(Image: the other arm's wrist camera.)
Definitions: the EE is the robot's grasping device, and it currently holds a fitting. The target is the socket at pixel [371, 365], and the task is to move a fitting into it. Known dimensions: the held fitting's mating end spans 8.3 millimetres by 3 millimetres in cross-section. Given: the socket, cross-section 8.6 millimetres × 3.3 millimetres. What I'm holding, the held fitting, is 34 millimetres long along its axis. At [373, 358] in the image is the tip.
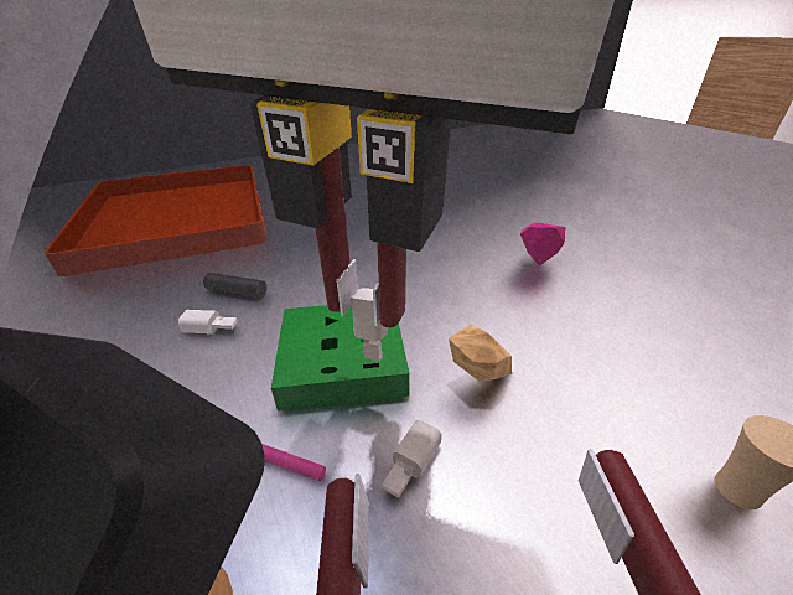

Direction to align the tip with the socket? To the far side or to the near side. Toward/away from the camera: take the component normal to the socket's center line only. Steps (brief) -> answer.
Tip at [373, 358], socket at [371, 365]
Gap along the axis ≈ 16.6 mm
Pushed straight in, it lands at [374, 382]
Its miss has a component of 16.4 px to the near side
Scale that way ≈ 1.4 px/mm
Offset = 16.4 / 1.4 = 11.7 mm
Final answer: Far side
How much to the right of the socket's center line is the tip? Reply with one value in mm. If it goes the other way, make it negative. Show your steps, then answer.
Tip at [373, 358], socket at [371, 365]
Gap along the axis ≈ 16.6 mm
Pushed straight in, it lands at [374, 382]
Its miss has a component of 2.7 px right
Scale that way ≈ 1.92 px/mm
Offset = 2.7 / 1.92 = 1.4 mm
Final answer: 1.4
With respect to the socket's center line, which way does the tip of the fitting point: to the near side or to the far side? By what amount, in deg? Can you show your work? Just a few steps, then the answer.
If it were straight, the fitting would be seen about 46° from end-on
It's seen about 57° from end-on
Its top leans 57 - 46 = 11° to the far side, so its tip points to the near side
Final answer: Near side, 11°
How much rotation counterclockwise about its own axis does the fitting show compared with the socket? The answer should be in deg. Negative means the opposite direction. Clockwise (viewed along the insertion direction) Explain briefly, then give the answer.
Across its tip, its midline runs from [366, 356] to [380, 359]
Matched to the socket, that would run from [365, 359] to [381, 357]
So it's rolled about 31° clockwise
Final answer: -31
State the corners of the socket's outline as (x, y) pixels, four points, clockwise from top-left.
[362, 364], [378, 362], [379, 367], [363, 368]
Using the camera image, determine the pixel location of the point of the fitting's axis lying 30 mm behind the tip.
[368, 302]
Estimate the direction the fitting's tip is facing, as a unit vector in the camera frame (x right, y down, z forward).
[0.04, 0.91, 0.41]
